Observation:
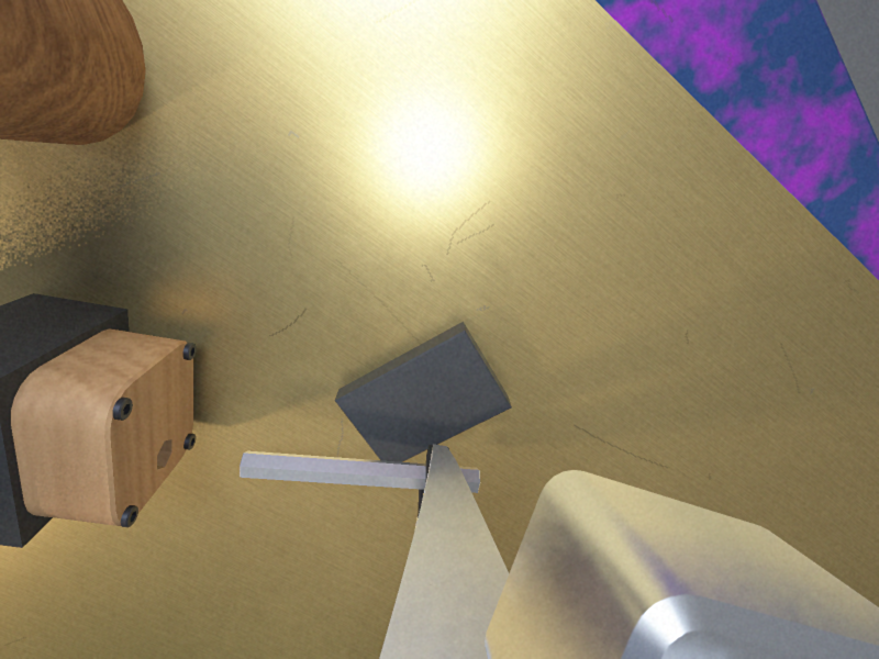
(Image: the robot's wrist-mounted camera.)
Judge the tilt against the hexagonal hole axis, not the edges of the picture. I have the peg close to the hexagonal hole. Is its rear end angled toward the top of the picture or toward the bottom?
Top
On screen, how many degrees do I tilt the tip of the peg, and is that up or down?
4°, up
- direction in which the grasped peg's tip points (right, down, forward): [-0.99, -0.11, -0.12]
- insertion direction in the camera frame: [-0.98, -0.17, -0.08]
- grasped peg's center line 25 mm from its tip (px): (316, 468)
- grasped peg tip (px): (243, 463)
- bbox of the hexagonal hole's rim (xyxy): [157, 439, 171, 469]
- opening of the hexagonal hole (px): (164, 454)
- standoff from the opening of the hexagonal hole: 27 mm
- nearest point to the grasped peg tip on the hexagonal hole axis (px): (243, 465)
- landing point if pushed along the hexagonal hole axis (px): (164, 452)
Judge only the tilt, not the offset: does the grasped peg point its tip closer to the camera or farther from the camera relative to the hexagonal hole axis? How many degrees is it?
1° closer
